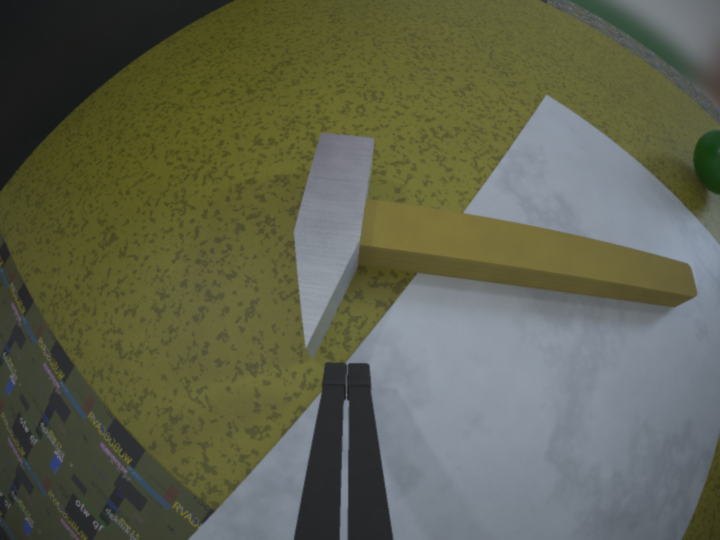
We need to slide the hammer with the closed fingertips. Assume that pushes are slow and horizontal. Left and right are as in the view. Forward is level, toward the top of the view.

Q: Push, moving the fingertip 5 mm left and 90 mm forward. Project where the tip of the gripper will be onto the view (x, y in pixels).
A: (339, 184)

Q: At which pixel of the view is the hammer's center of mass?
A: (366, 223)

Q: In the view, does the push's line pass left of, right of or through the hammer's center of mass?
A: Left of it

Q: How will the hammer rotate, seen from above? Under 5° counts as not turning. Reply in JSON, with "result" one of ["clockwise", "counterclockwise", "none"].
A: {"result": "clockwise"}
